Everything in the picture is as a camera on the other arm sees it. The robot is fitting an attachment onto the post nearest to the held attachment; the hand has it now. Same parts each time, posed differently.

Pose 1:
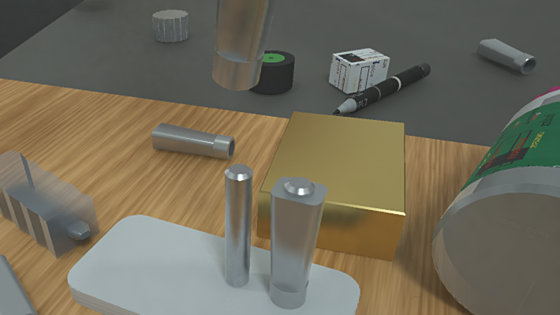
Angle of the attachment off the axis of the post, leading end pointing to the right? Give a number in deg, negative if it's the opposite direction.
-7.1

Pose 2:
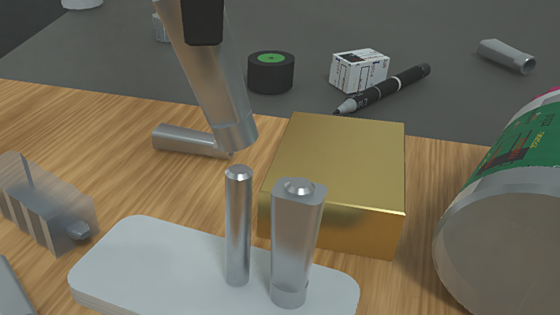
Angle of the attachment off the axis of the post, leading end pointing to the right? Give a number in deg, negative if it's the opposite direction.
18.2
